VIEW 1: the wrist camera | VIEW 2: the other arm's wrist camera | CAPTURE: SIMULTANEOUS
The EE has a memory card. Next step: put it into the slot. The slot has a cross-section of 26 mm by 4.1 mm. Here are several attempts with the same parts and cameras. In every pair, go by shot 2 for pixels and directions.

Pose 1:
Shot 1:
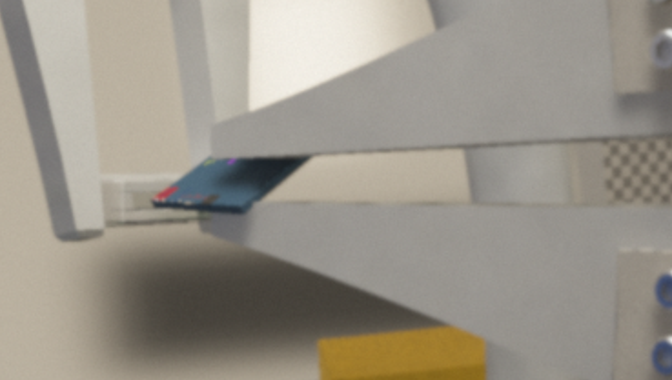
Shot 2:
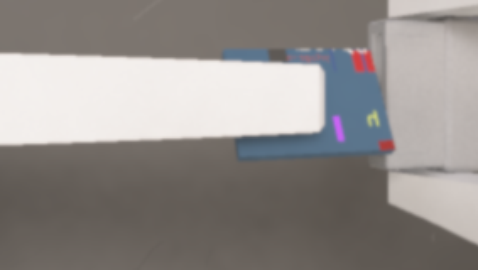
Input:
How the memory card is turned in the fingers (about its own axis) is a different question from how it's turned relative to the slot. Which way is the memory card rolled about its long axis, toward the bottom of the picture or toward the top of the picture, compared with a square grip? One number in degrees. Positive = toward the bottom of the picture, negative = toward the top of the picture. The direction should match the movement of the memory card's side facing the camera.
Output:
-31
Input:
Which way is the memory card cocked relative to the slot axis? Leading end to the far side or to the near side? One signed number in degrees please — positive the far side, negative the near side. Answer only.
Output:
-2
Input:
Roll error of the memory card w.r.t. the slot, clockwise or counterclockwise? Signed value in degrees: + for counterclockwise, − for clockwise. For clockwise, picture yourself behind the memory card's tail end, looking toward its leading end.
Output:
31
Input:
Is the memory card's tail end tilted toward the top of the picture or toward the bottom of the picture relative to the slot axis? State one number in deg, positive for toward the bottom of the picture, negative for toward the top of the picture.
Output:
1
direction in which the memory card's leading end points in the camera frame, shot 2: [0.96, -0.02, 0.27]

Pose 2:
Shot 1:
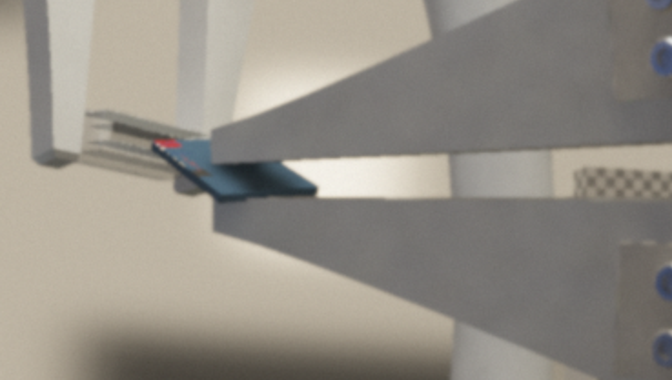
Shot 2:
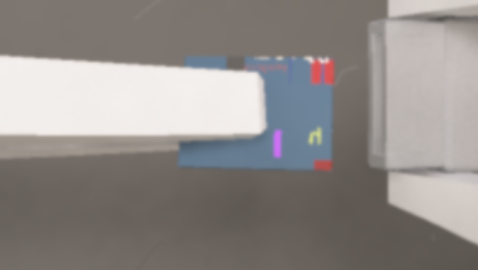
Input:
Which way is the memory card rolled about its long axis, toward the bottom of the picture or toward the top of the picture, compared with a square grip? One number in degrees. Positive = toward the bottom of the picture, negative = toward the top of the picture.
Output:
-2
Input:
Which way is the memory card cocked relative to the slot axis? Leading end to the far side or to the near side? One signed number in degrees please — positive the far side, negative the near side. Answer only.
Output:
-22
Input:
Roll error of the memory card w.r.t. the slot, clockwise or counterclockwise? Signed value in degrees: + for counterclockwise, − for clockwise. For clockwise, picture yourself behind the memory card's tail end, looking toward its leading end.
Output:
14
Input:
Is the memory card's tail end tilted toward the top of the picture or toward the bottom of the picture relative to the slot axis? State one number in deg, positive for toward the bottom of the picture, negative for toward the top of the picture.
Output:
-1
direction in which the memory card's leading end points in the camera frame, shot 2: [1.00, 0.02, -0.09]
